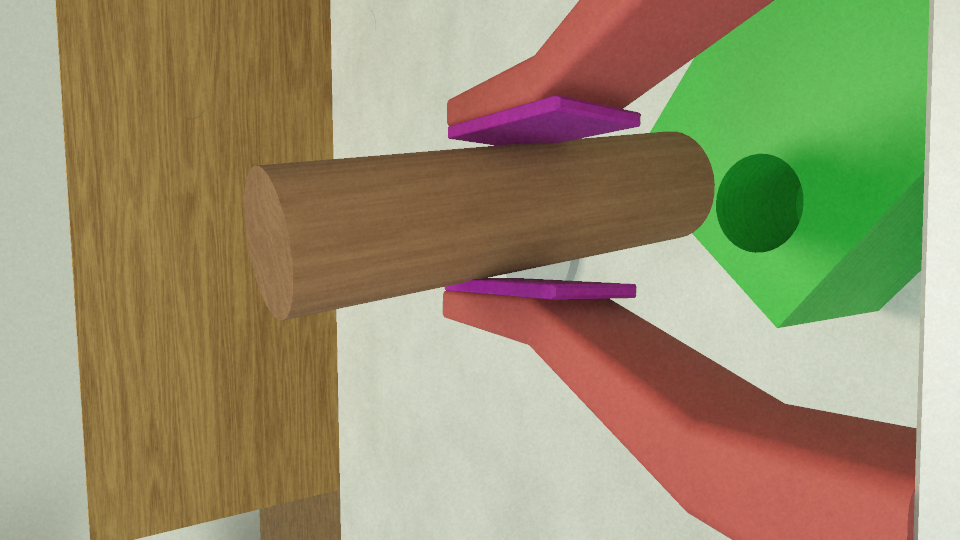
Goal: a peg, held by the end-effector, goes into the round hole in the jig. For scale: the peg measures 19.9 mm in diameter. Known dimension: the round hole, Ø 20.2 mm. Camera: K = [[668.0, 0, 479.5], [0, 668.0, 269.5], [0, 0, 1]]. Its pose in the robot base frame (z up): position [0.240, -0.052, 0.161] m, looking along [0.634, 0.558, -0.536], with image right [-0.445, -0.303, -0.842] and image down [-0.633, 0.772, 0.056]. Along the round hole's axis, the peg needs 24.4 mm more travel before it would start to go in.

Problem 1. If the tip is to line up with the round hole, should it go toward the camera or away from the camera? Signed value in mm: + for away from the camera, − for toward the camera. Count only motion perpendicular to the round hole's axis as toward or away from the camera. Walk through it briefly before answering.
Tip at (670, 185), round hole at (757, 203)
Gap along the axis ≈ 24.4 mm
Pushed straight in, it lands at (752, 186)
Its miss has a component of 5.9 px away from the camera
Scale that way ≈ 4.3 px/mm
Offset = 5.9 / 4.3 = 1.4 mm
So: -1.4

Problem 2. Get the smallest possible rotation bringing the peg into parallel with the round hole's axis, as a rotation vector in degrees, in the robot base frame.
[5, 4, 0]

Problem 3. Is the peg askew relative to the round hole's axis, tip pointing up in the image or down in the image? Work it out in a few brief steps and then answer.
Tip at (670, 185)
50 mm back along its center line: (437, 219)
If it were straight, that would be at (434, 181)
The difference has a component of 37.8 px down in the image
At about 6.86 px/mm, that's 37.8 / 6.86 = 5.5 mm
Its tail end leans asin(5.5 / 50) = 6° that way, so its tip points up in the image
So: up

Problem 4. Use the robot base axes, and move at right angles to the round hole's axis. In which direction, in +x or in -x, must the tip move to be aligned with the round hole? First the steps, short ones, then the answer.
Move down in the image ≈ 3.4 mm, along [-0.55, 0.83, 0.00]
Move away from the camera ≈ -1.4 mm, along [0.83, 0.55, 0.00]
x: 3.4 × -0.55 + -1.4 × 0.83 = -3.0 mm
So: -x

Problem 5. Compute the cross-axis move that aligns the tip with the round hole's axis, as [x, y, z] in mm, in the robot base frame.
[-3.0, 2.1, 0.0]

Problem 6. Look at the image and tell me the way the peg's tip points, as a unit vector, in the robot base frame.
[0.07, -0.09, -0.99]
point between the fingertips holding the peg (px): (485, 211)
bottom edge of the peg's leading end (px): (672, 238)
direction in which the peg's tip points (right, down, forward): [0.83, -0.17, 0.52]
